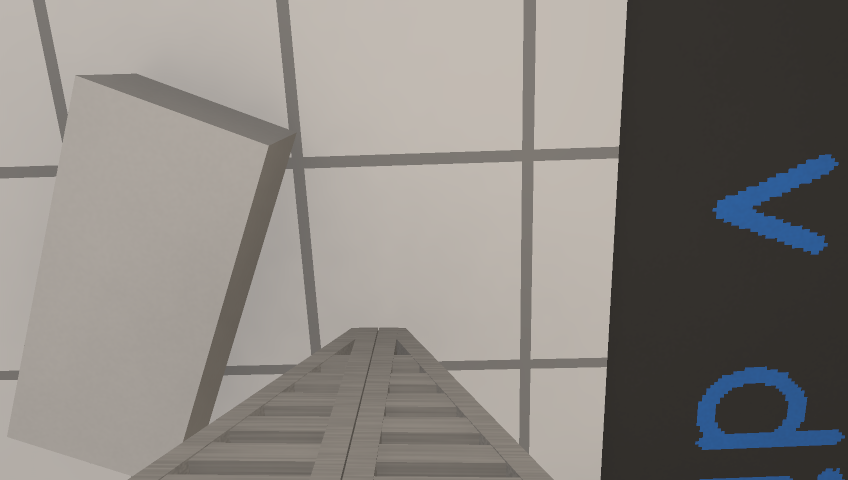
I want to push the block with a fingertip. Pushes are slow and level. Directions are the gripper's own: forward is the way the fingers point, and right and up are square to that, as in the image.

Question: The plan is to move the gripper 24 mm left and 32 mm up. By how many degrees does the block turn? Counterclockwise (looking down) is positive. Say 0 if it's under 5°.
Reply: 24

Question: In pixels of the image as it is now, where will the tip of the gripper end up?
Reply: [224, 185]

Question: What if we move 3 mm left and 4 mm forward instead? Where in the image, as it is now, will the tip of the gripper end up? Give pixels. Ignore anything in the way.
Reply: [362, 355]

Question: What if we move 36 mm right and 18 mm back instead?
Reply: [624, 431]
